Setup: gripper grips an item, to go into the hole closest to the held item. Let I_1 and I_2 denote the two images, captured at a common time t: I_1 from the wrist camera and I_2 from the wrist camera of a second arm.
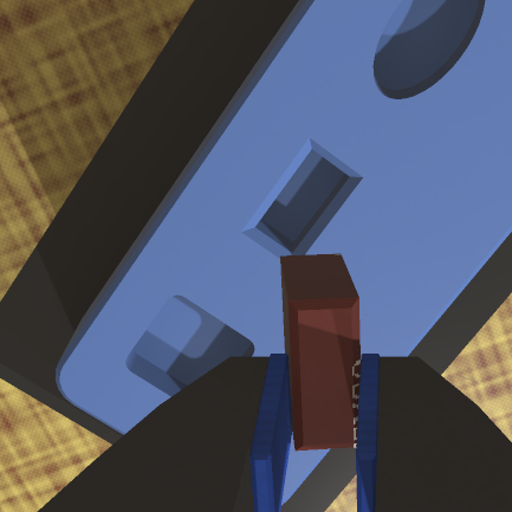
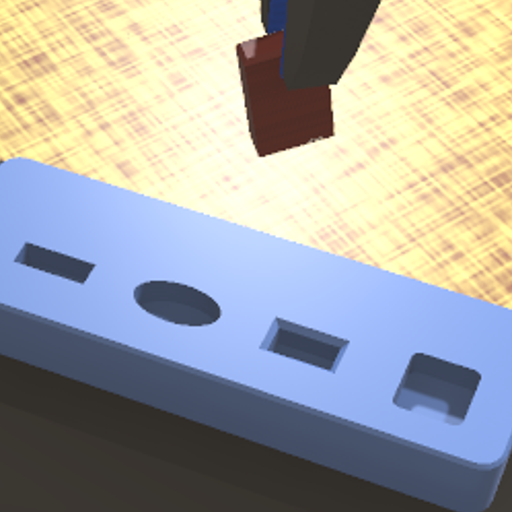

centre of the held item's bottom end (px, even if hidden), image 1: [312, 319]
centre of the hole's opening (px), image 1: [301, 205]
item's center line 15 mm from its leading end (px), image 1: [322, 359]
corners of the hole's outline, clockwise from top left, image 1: [311, 151], [349, 179], [292, 256], [254, 230]
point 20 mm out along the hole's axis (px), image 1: [297, 245]
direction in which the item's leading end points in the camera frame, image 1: [-0.13, -0.36, 0.92]
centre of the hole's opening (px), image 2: [304, 344]
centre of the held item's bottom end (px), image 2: [292, 139]
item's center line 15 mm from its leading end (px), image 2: [283, 69]
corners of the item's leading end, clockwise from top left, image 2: [255, 141], [322, 121], [329, 137], [262, 157]
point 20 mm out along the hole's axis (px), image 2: [308, 284]
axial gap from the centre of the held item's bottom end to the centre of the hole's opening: 57 mm
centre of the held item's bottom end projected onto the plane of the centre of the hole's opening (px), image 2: [284, 338]
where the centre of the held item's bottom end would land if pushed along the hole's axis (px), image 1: [320, 179]
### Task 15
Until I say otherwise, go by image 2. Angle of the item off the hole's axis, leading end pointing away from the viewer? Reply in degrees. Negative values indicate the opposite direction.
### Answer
-3
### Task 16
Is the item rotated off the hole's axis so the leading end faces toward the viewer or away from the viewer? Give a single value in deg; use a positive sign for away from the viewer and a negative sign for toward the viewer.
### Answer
-3
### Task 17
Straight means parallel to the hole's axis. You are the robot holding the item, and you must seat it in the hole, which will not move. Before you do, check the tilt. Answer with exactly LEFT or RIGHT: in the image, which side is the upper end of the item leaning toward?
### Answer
LEFT
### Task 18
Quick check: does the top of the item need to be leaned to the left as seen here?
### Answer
No.
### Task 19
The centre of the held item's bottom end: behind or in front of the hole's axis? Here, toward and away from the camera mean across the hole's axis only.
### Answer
behind
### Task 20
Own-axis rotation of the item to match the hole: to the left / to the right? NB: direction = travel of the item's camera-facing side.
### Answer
left
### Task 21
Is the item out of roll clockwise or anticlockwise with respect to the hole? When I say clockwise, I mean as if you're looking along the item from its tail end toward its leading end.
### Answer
anticlockwise
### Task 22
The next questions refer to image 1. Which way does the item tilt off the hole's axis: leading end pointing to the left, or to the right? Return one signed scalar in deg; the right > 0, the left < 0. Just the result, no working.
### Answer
-4
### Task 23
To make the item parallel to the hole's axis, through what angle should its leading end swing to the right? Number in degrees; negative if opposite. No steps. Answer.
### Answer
4
